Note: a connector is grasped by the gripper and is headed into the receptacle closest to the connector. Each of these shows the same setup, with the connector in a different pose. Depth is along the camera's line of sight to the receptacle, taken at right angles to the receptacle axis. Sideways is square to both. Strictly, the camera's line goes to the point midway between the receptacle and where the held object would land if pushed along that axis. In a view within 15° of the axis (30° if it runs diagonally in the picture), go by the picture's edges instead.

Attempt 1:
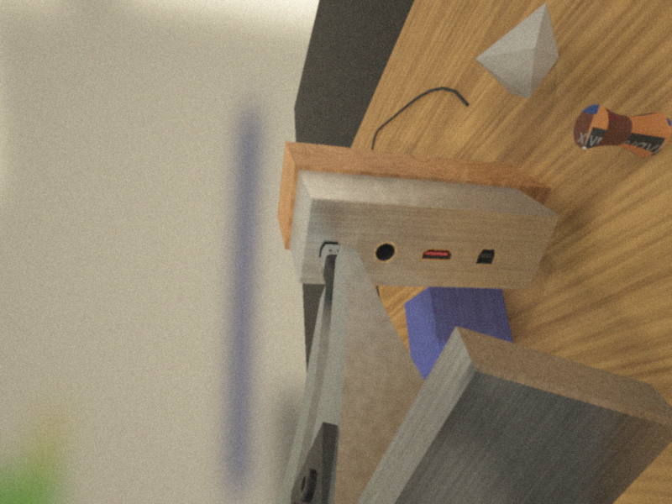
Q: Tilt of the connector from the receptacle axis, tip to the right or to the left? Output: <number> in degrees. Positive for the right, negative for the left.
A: 0

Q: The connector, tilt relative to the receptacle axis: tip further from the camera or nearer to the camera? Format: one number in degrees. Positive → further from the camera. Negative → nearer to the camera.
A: 0

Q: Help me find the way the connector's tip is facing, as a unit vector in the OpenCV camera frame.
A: [-0.19, -0.48, 0.85]

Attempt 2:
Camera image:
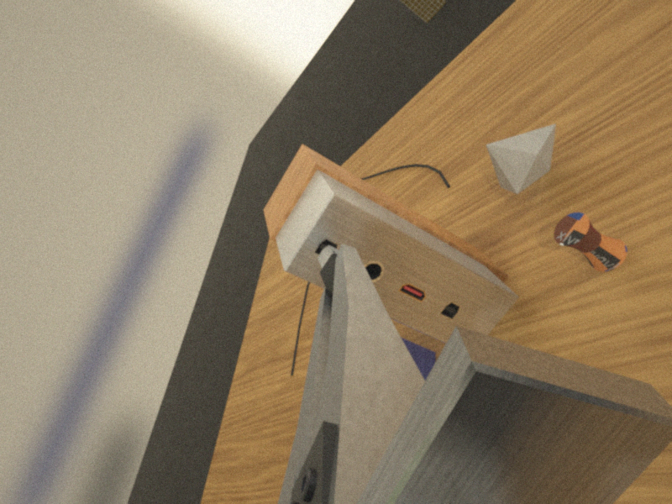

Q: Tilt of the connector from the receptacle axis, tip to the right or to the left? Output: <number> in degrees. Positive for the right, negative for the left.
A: 0

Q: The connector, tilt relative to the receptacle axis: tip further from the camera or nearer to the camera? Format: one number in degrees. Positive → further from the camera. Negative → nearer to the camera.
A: 0

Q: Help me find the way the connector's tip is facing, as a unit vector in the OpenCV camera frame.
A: [-0.21, -0.44, 0.87]

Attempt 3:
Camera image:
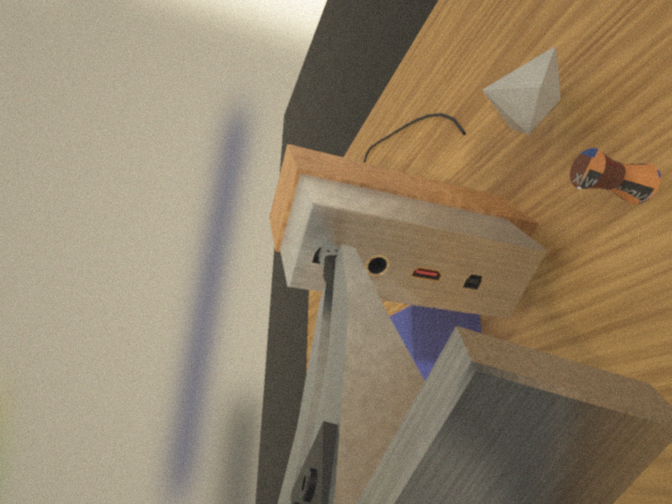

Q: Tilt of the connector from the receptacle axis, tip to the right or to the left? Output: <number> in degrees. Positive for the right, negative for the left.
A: -3

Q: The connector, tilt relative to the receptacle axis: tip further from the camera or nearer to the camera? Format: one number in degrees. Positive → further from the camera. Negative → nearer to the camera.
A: -1

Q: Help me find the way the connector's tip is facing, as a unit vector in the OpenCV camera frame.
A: [-0.25, -0.48, 0.84]

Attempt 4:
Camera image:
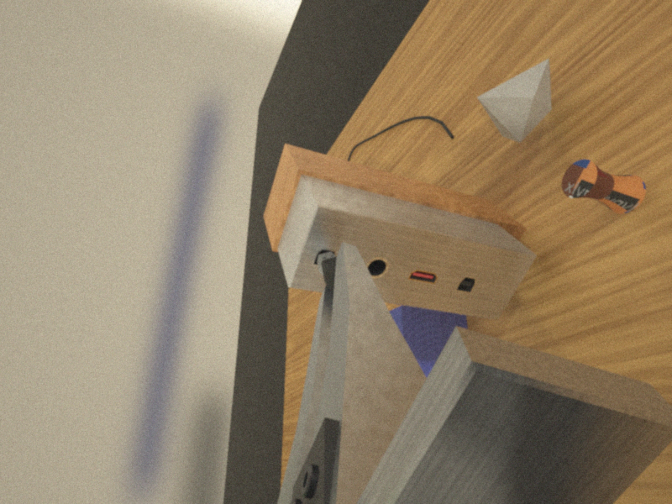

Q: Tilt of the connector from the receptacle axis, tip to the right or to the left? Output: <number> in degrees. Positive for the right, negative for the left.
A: -8

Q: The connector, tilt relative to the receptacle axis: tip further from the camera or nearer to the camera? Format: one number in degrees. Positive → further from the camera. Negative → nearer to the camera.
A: 11

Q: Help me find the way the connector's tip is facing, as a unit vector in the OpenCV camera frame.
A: [-0.30, -0.28, 0.91]

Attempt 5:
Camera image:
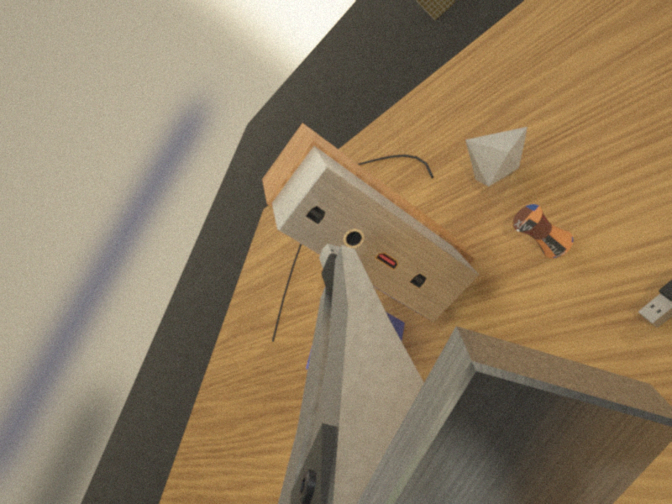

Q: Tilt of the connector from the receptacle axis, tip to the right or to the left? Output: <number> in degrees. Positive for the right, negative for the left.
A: 0

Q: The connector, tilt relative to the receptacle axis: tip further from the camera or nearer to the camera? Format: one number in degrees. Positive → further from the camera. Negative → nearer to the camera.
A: 0

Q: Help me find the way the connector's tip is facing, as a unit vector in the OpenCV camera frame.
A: [-0.19, -0.48, 0.85]

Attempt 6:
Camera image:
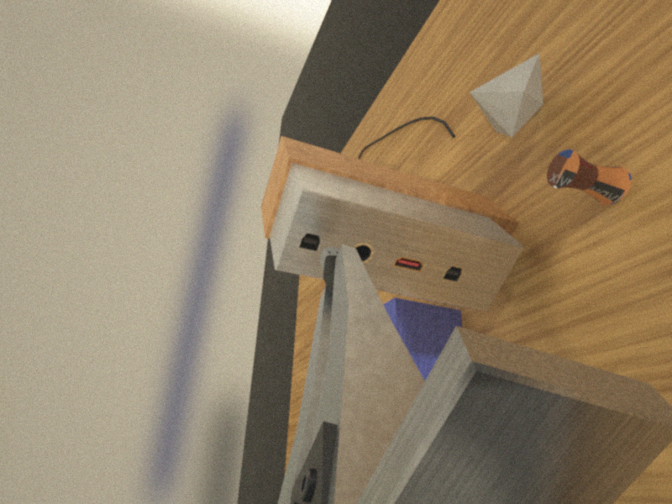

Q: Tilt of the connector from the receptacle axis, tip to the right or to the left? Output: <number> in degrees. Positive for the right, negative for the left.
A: -2

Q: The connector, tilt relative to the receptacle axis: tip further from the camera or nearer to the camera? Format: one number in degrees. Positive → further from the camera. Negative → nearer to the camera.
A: 3

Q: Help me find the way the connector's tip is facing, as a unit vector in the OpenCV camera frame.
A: [-0.21, -0.42, 0.88]

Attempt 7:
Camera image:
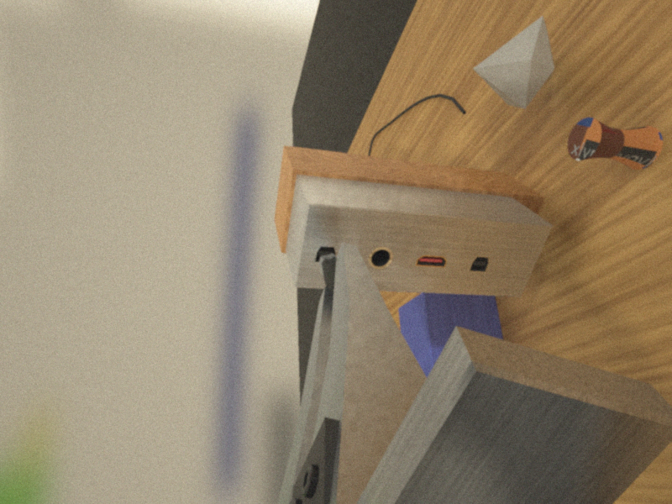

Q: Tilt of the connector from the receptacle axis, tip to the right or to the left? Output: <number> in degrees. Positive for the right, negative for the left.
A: -7

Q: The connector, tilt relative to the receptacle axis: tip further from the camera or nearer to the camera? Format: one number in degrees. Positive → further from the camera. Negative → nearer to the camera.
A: 13

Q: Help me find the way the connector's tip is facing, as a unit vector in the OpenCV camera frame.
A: [-0.24, -0.25, 0.94]

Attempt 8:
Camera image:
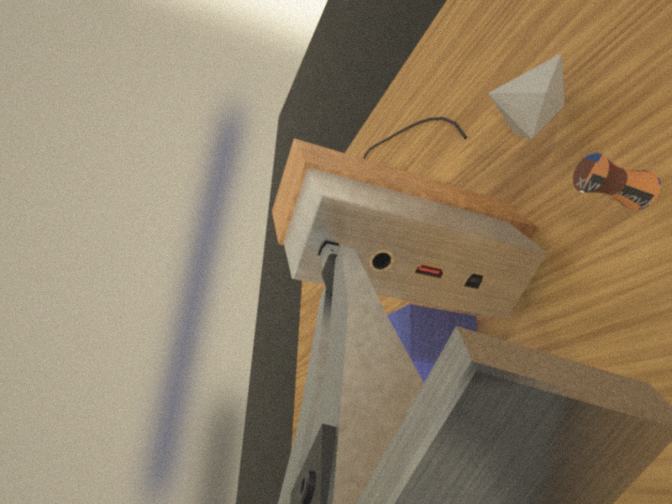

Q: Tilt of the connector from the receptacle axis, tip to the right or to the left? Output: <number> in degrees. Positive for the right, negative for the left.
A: 0

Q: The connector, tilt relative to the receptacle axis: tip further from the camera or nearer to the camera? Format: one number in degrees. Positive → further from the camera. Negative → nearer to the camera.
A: 0

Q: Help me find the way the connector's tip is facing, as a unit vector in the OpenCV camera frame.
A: [-0.19, -0.48, 0.85]
